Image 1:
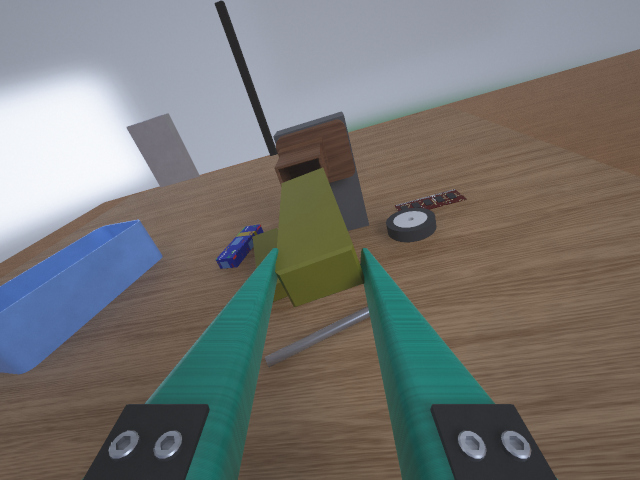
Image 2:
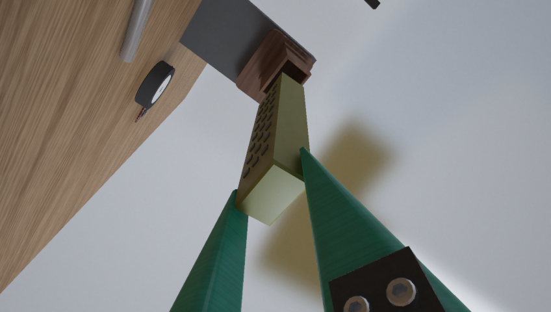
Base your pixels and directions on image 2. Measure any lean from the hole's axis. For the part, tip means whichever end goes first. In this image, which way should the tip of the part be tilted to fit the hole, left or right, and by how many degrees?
Left, 3.3 degrees

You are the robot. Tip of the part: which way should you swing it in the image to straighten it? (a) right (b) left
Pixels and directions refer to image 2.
b

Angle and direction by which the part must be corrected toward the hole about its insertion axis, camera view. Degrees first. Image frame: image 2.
3.6° clockwise

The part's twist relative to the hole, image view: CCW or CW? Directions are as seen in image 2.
CCW

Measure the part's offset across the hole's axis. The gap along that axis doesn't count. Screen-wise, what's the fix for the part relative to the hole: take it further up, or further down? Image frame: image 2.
Take it further up on the screen.

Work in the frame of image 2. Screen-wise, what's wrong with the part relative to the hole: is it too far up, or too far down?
It's too far down on the screen.

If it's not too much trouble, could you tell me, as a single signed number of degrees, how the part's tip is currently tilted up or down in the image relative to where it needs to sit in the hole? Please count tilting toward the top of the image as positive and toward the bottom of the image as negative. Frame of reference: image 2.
+4.2°

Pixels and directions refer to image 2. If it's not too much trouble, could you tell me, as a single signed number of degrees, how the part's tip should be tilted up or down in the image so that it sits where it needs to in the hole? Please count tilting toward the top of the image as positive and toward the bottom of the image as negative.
-4.2°

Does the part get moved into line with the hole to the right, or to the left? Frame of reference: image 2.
right

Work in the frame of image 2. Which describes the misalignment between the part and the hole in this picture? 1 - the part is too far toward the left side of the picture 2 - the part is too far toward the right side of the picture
1

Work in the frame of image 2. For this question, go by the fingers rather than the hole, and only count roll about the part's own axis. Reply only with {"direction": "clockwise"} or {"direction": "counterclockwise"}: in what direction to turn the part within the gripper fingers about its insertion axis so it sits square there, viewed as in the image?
{"direction": "clockwise"}

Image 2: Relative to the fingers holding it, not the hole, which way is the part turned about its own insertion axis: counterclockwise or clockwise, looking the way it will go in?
Counterclockwise
